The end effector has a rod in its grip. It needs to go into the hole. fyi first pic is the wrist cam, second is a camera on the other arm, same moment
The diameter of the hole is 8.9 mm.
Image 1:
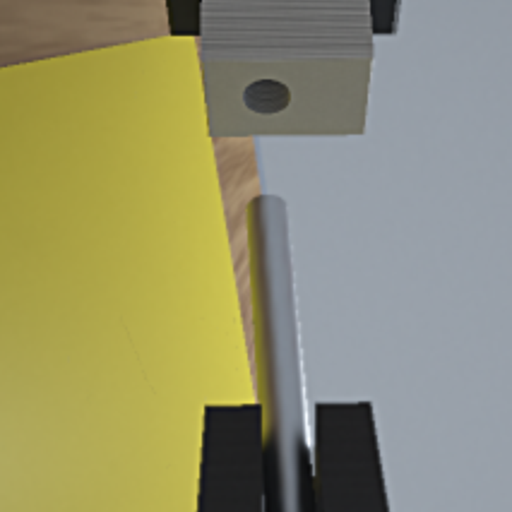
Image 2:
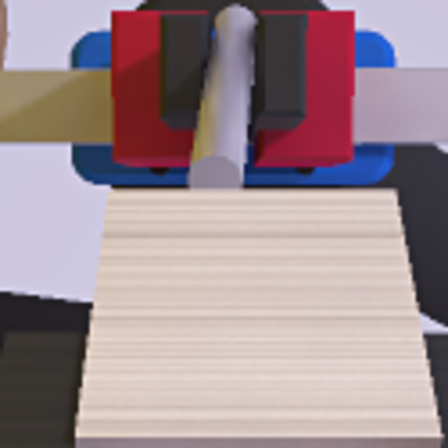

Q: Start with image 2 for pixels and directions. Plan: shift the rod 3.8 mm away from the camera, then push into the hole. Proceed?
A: No. That move goes the wrong way. Swing the rod's back end 3° left and 6° towards the camera, pivoting on its tip. Move the rod 3.8 mm towards the camera. Then guide it straight in.
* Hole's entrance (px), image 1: [266, 97]
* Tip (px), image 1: [266, 209]
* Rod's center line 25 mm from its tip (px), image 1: [276, 330]
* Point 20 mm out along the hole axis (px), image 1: [268, 185]
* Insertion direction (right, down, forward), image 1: [-0.03, -0.90, 0.42]
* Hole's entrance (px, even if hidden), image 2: [217, 273]
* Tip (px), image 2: [215, 181]
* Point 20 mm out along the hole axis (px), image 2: [218, 185]
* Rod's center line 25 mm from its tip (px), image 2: [224, 113]
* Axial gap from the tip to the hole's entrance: 27.9 mm
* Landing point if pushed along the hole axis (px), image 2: [213, 301]
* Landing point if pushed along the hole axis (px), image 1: [264, 82]
